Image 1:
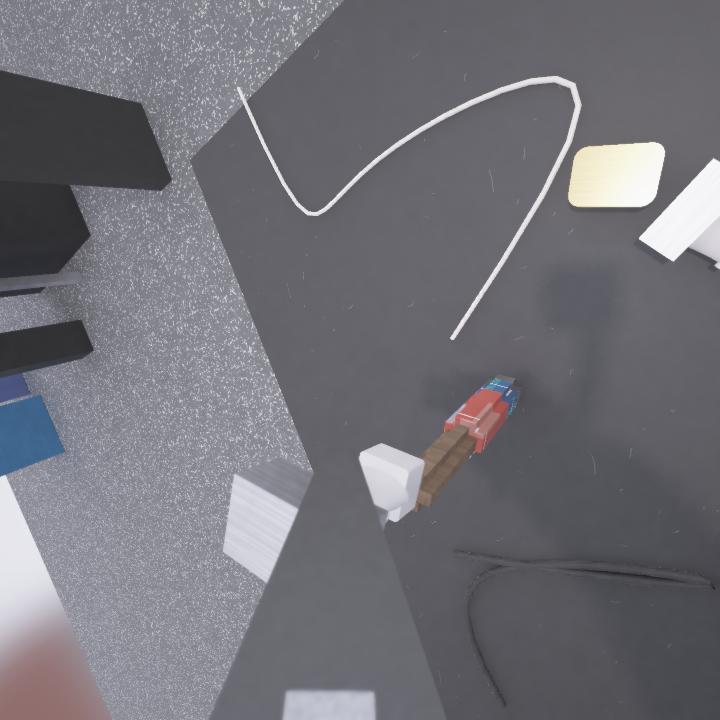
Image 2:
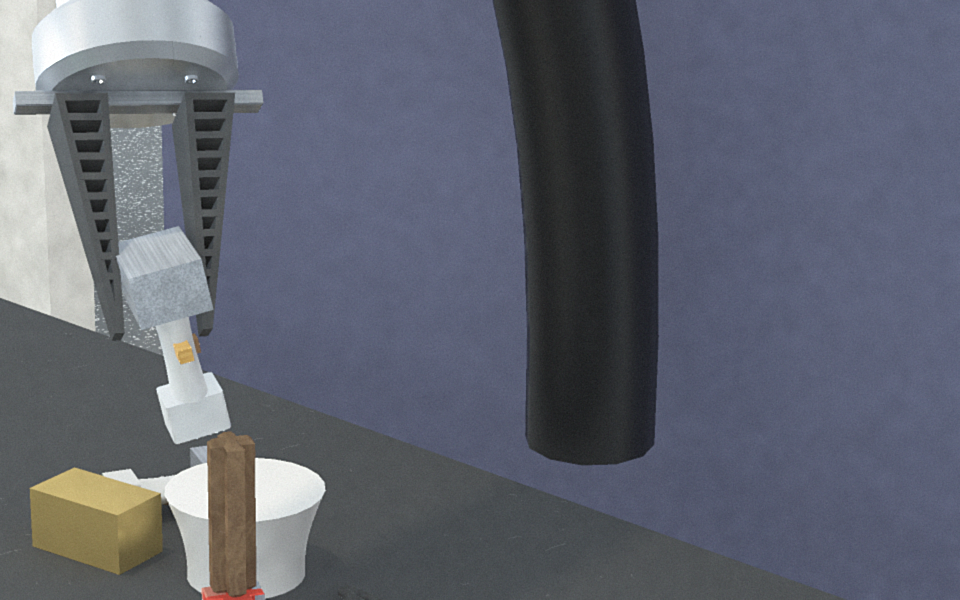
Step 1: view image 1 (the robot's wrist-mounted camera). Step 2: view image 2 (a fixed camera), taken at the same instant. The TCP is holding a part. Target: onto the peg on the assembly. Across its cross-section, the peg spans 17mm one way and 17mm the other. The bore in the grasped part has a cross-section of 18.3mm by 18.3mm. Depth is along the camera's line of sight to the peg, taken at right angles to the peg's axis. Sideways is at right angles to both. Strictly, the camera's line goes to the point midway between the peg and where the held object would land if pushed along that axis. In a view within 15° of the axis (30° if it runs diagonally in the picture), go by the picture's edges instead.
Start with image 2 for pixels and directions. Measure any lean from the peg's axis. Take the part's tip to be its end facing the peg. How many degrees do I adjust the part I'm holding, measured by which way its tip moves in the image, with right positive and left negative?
-12°

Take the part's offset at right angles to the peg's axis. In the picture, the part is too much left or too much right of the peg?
Too much left

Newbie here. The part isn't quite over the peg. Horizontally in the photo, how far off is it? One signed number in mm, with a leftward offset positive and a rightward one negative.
+12.0 mm

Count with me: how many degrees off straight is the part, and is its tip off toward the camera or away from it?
3 degrees, away from the camera.

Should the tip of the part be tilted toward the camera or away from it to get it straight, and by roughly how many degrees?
Toward the camera, 3°

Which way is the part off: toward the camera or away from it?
Toward the camera, 6.6 mm.

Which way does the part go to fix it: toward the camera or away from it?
Away from the camera, 6.6 mm.
